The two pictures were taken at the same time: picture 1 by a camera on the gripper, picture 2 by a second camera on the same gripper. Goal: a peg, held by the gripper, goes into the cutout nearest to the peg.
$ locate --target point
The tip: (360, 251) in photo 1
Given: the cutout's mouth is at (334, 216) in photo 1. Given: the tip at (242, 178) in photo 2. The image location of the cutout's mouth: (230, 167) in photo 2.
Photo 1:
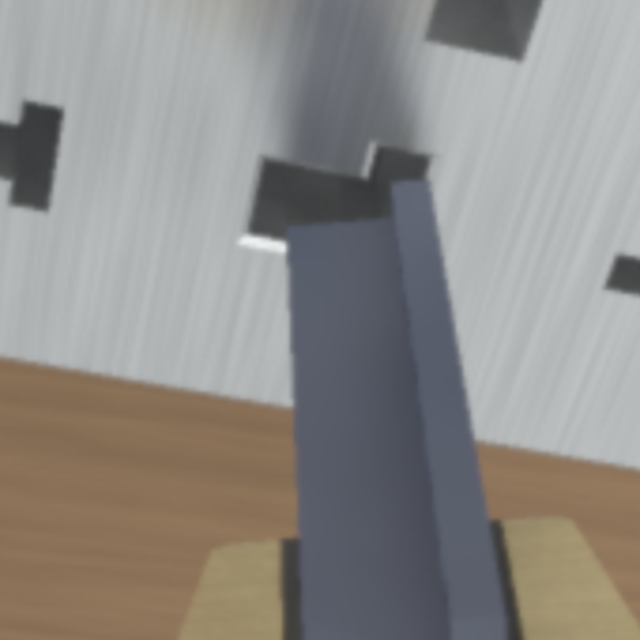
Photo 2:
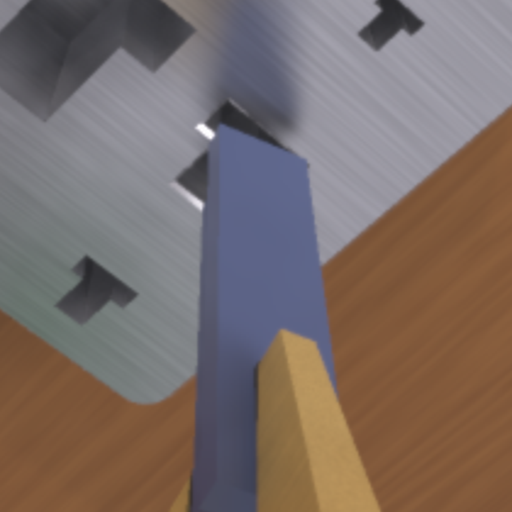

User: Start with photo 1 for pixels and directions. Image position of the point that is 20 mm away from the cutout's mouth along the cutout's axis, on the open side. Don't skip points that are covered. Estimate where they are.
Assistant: (341, 305)

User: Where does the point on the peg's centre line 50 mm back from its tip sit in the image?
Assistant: (388, 517)

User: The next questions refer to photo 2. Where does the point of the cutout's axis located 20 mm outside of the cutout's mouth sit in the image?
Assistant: (230, 233)

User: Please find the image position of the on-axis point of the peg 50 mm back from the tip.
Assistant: (248, 389)

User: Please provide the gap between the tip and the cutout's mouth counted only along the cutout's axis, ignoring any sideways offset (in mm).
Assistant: 6.8 mm

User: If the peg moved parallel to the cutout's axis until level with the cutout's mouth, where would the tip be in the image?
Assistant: (242, 158)

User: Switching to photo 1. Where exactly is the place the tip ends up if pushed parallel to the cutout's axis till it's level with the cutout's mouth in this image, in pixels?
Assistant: (357, 222)

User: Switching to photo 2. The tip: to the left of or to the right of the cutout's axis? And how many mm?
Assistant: Right, 2.2 mm

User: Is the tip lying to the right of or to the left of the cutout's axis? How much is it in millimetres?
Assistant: Right, 2.2 mm

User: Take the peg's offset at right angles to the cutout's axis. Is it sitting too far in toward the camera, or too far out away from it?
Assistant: Too far in toward the camera

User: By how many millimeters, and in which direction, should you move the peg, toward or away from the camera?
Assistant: 2.0 mm away from the camera

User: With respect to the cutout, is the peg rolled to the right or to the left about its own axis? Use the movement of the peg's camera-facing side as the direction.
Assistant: Left

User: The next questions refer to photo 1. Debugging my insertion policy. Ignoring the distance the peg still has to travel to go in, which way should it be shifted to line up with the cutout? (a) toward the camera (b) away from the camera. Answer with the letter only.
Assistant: a
